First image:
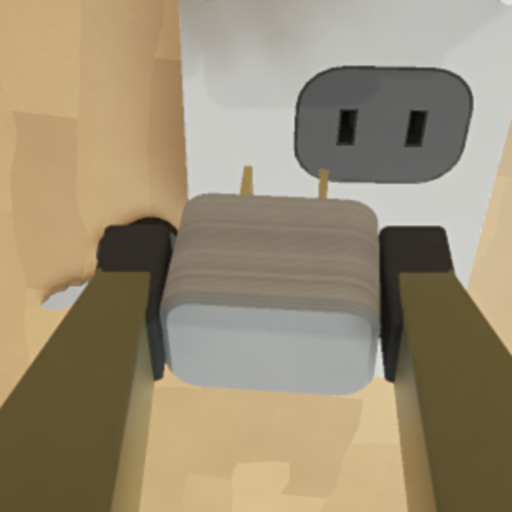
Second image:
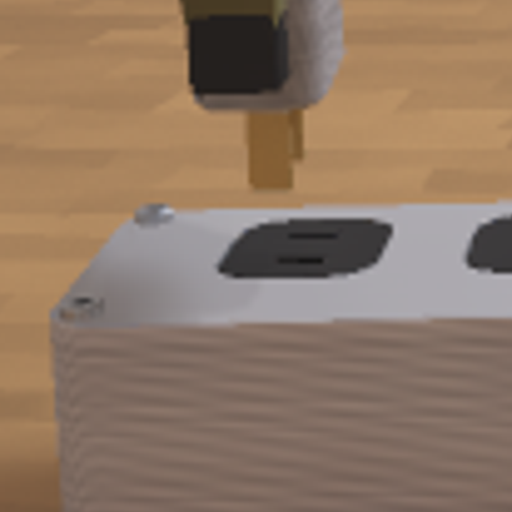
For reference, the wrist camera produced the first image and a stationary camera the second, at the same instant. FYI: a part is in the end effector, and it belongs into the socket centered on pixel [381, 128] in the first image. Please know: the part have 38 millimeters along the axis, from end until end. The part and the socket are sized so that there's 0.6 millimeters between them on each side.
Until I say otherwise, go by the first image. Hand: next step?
Tilt the part's rear end 4 degrees right, pivoting on its tip. Shift the part 18 mm right and 3 mm away from the camera. Then slide it straight in.
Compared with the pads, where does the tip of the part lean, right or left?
Right
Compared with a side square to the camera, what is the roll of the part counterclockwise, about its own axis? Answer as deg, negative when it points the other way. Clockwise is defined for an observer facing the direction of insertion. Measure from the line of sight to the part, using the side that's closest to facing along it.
4
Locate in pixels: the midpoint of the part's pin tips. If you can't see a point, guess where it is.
(286, 181)
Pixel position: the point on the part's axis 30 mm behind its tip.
(272, 308)
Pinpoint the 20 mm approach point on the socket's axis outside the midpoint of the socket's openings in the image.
(391, 196)
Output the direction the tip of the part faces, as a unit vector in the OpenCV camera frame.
[0.10, -0.69, 0.71]
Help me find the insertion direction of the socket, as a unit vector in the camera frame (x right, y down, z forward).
[0.03, -0.70, 0.72]
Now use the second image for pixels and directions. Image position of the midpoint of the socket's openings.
(306, 247)
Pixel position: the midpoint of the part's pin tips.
(278, 175)
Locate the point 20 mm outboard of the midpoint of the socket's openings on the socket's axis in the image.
(300, 127)
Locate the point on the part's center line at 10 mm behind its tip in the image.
(274, 114)
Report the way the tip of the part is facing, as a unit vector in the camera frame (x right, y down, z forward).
[0.02, 0.98, 0.21]
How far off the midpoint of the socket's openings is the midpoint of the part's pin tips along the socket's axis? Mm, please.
17 mm
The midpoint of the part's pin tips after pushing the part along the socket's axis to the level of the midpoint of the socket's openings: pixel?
(283, 282)
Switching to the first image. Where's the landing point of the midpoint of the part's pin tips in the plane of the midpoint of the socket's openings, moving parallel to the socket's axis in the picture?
(285, 123)
